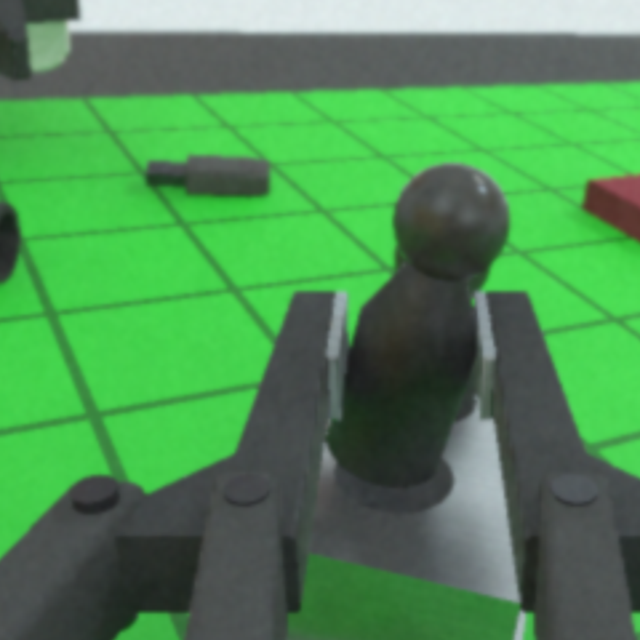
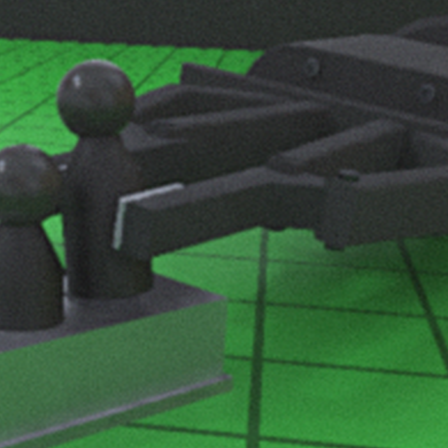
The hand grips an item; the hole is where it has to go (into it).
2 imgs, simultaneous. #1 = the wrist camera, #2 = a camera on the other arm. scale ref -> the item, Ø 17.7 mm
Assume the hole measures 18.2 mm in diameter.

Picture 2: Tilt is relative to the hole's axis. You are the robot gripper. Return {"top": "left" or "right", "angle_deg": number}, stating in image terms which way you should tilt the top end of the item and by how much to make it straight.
{"top": "right", "angle_deg": 7}
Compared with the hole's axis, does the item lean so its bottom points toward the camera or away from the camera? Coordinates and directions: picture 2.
Toward
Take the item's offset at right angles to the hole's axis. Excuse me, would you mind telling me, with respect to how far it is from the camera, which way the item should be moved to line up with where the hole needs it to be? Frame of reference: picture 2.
Farther from the camera
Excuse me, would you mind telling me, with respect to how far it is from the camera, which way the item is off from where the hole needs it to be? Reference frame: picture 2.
Too near the camera
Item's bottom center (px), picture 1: (382, 451)
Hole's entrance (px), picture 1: (394, 473)
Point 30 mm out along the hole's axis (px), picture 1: (416, 295)
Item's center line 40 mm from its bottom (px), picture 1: (454, 210)
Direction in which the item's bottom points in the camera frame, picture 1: [-0.25, 0.87, 0.42]
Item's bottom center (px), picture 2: (110, 290)
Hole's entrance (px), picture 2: (108, 296)
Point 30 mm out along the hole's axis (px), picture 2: (115, 153)
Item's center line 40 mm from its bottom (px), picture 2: (95, 92)
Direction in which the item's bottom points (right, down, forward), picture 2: [0.09, 0.98, 0.19]
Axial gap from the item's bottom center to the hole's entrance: 2.3 mm
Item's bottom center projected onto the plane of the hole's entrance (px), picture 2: (110, 301)
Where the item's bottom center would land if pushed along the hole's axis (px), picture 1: (380, 463)
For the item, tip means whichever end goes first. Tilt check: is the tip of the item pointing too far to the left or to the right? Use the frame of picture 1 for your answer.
left
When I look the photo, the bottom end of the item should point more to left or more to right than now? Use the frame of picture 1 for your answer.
right
